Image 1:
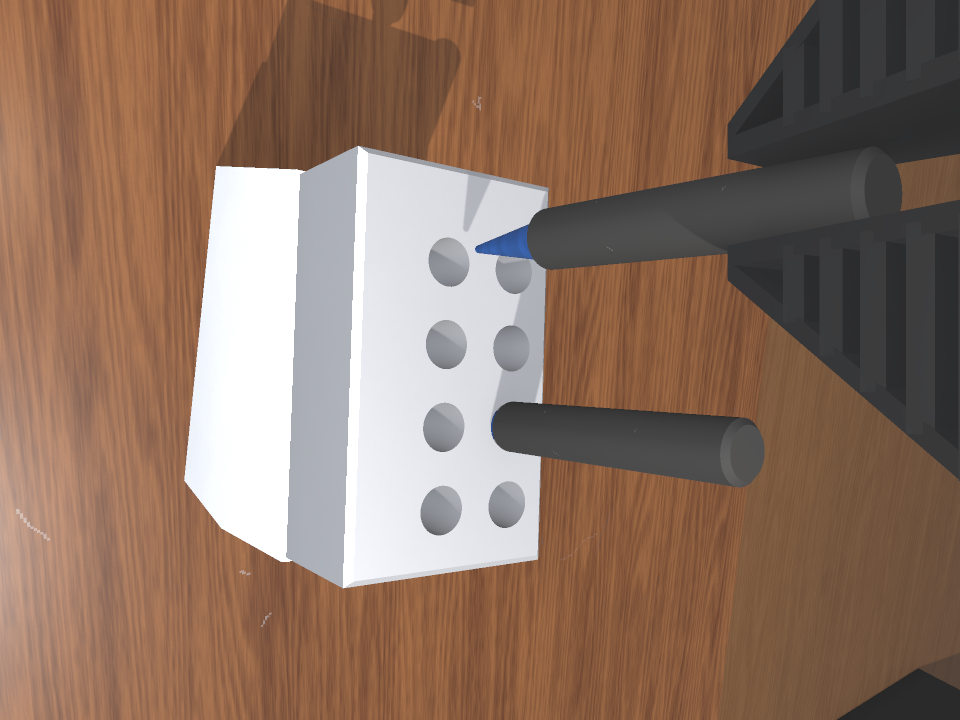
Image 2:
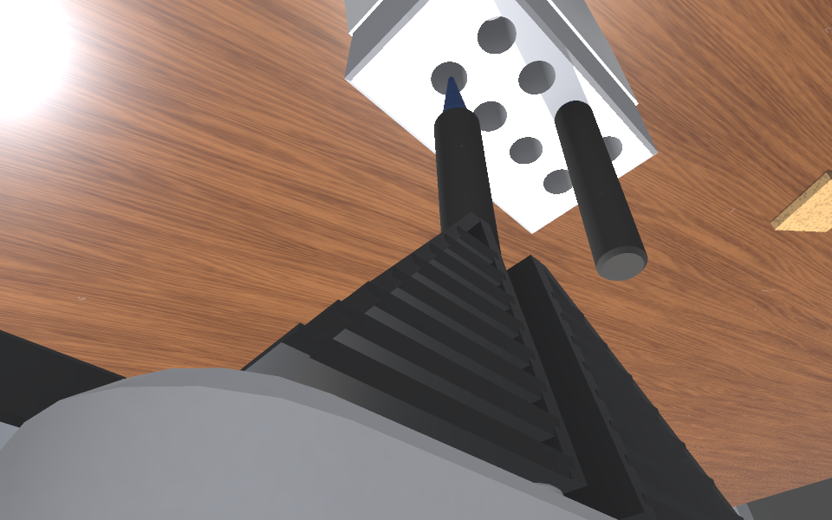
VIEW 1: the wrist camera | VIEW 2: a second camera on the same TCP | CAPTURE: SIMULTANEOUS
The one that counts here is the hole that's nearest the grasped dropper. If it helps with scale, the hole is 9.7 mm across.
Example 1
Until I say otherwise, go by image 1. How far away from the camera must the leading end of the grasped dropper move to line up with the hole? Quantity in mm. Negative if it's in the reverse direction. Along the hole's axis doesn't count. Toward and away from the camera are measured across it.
-3
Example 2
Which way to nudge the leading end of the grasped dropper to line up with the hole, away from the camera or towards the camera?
Towards
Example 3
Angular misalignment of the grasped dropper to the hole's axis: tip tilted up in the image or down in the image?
Up
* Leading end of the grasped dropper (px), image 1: [478, 249]
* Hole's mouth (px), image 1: [449, 262]
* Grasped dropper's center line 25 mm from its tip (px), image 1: [565, 236]
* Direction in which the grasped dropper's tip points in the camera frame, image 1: [-0.59, -0.03, 0.81]
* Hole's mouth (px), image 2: [449, 78]
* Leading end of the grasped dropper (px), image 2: [451, 79]
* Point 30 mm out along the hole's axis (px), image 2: [453, 145]
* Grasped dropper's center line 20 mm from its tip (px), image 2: [456, 124]
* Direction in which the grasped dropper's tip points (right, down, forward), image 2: [-0.02, -0.73, 0.68]
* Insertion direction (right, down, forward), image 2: [0.01, -0.72, 0.69]
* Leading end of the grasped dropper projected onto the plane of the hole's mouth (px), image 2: [450, 67]
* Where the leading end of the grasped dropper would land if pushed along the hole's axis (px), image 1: [460, 252]
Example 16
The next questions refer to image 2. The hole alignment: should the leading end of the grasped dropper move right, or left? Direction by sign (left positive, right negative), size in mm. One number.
1
